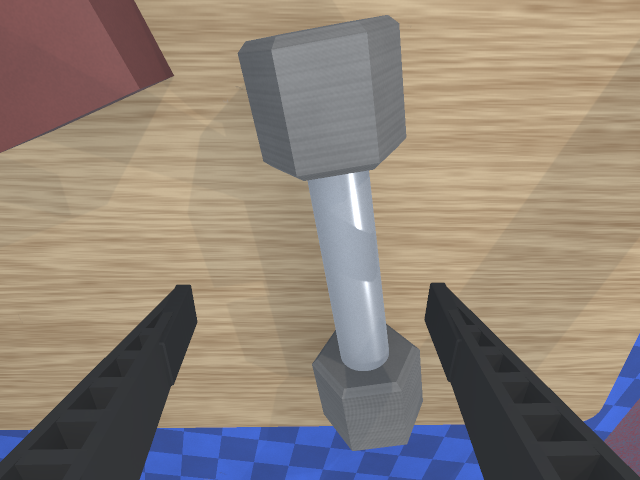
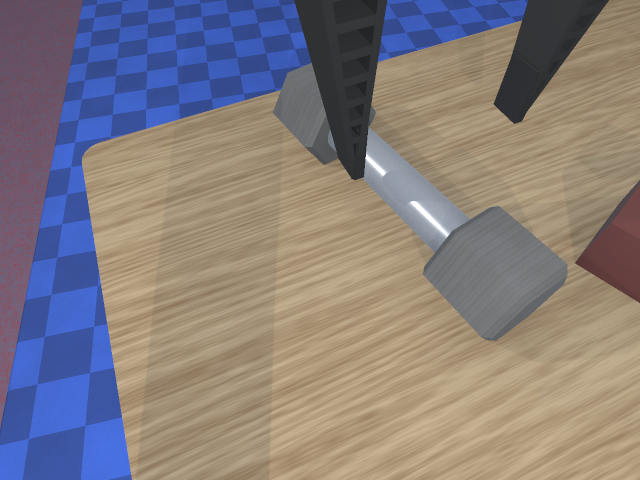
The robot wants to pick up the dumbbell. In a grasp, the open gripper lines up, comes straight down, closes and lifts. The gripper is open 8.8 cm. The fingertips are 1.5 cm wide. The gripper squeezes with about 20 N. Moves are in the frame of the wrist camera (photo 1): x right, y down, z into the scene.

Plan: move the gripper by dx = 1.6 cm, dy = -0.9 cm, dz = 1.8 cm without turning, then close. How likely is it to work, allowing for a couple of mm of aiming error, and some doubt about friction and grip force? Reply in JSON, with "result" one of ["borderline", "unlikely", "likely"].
{"result": "unlikely"}

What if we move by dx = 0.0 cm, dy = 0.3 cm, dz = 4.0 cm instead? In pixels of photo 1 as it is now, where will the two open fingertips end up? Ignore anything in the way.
[221, 295] and [404, 294]

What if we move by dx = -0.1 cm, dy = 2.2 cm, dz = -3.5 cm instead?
[155, 398] and [455, 394]

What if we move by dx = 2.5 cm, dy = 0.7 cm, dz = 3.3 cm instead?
[271, 307] and [461, 306]

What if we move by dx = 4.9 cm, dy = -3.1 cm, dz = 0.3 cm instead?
[324, 223] and [549, 222]
